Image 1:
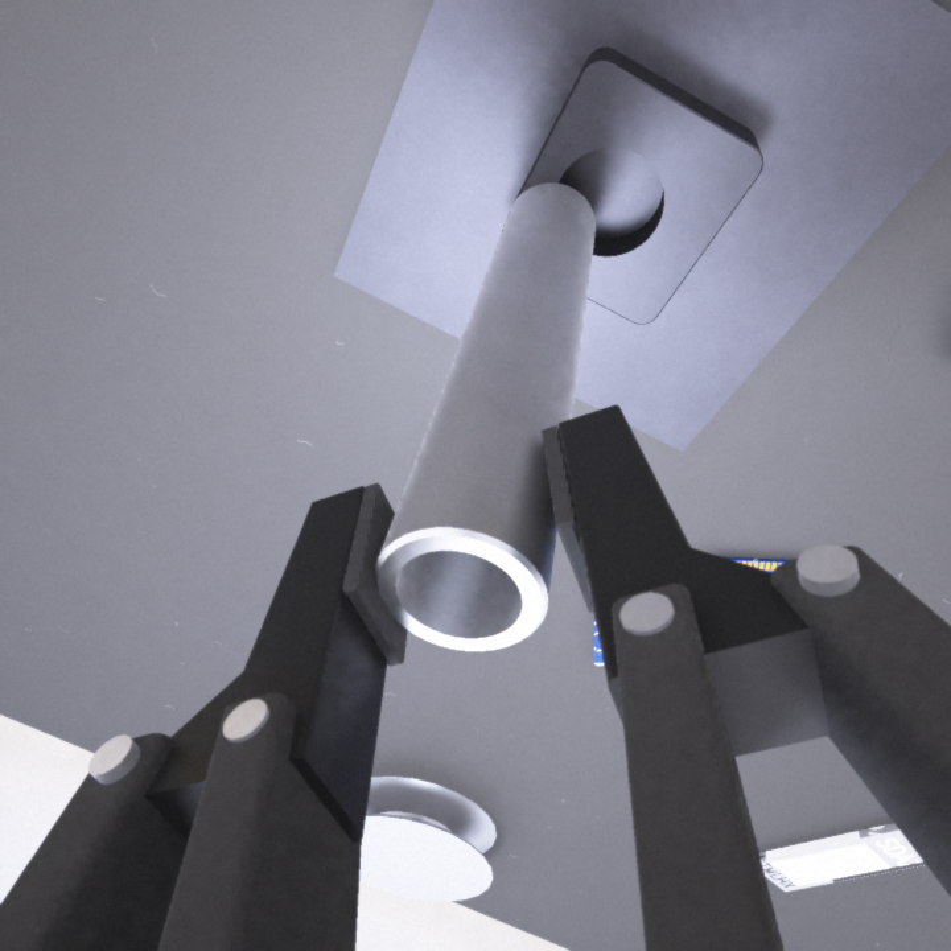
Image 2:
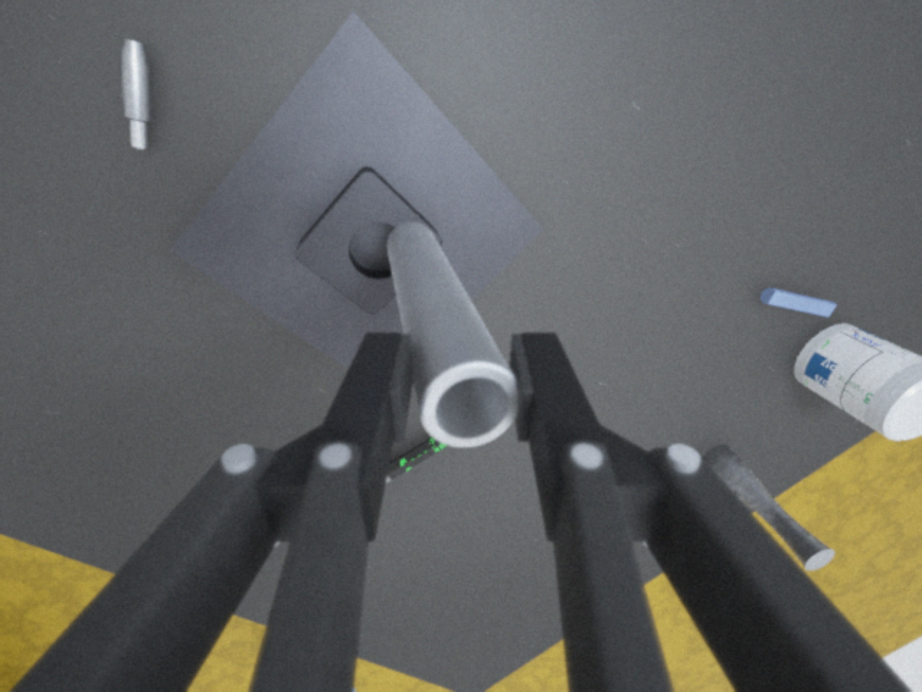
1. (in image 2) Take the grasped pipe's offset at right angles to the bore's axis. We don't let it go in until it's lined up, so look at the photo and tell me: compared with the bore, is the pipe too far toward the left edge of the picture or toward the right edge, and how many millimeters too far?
Toward the right edge, 14.8 mm
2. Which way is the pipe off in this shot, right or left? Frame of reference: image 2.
It's off to the right.
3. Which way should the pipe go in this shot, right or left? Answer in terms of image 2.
It should go left.
